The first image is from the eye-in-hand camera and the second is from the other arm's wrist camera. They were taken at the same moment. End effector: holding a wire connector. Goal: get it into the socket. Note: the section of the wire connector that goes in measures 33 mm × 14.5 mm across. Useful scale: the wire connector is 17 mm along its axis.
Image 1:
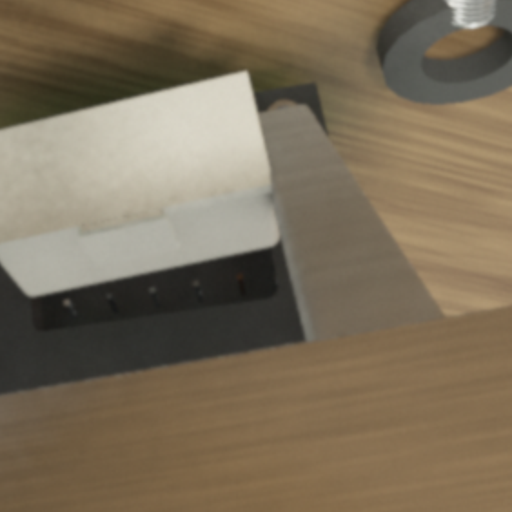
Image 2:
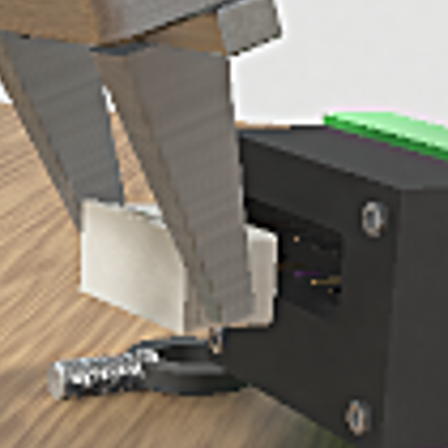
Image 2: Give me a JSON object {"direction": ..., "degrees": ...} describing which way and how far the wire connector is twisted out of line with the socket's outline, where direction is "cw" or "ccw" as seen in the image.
{"direction": "ccw", "degrees": 2}
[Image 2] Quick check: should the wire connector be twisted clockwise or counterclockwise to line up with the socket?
clockwise
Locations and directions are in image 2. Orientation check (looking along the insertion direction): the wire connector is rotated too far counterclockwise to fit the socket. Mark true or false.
True
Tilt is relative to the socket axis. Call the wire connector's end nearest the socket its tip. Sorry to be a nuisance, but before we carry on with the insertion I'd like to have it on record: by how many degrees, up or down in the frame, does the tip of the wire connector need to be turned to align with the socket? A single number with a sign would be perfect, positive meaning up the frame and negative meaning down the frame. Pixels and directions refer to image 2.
+2°
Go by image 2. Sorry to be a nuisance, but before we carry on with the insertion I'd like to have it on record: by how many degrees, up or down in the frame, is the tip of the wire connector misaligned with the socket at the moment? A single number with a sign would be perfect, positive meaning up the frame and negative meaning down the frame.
-2°
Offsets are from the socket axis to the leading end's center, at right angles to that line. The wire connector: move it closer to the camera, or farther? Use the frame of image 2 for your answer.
Closer
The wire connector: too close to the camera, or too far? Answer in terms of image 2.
Too far
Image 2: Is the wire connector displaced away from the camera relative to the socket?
Yes
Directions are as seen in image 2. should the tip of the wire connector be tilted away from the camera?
no
